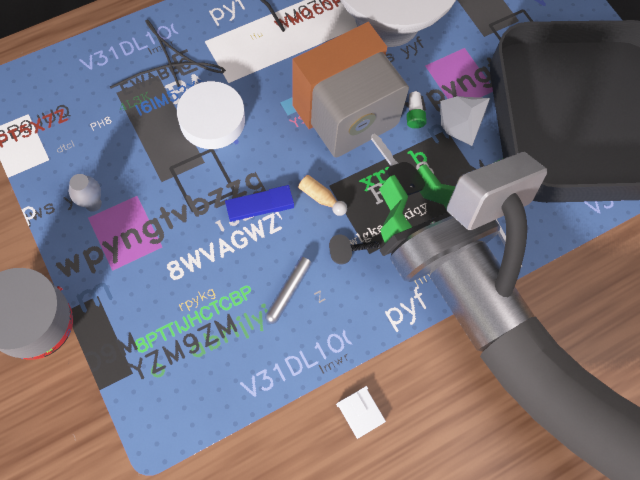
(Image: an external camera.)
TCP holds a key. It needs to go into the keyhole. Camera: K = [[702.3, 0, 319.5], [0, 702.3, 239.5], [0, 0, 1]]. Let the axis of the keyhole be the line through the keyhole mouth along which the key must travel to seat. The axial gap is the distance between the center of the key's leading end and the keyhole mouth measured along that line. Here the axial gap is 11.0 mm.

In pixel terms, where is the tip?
(373, 134)
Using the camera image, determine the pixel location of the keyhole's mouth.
(362, 125)
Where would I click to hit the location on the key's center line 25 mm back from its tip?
(390, 158)
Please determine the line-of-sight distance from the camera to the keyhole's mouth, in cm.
57.3 cm
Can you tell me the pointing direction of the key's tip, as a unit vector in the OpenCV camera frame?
[-0.52, -0.79, 0.32]
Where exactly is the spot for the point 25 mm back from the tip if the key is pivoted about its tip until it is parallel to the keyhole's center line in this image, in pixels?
(390, 158)
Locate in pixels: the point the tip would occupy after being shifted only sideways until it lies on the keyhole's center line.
(370, 135)
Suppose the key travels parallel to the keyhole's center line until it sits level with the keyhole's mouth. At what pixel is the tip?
(365, 124)
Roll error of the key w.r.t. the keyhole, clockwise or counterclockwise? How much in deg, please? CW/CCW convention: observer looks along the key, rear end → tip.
Can't tell exactly from this view: probably between 41° clockwise and 7° counterclockwise. I'd look again from closer, or from another side.
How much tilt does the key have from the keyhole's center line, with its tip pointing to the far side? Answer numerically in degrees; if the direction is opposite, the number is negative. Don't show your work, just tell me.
2
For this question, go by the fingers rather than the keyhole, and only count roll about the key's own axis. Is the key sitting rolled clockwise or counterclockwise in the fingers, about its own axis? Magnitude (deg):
Can't tell exactly from this view: somewhere between 27° clockwise and 21° counterclockwise. A closer look or another angle would help.
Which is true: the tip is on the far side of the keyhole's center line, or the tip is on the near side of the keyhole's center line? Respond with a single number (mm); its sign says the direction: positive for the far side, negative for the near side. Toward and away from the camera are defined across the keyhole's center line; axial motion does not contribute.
2.6
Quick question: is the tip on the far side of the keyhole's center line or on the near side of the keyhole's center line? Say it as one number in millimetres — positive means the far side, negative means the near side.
2.6
